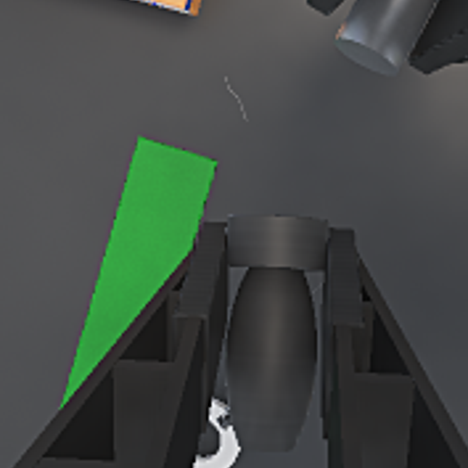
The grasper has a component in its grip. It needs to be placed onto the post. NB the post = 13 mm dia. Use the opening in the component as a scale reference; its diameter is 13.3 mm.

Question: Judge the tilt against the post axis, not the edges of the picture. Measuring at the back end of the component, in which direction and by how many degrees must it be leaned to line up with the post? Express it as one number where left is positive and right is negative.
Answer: +25°
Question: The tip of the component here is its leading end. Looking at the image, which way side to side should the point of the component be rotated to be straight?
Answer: Right
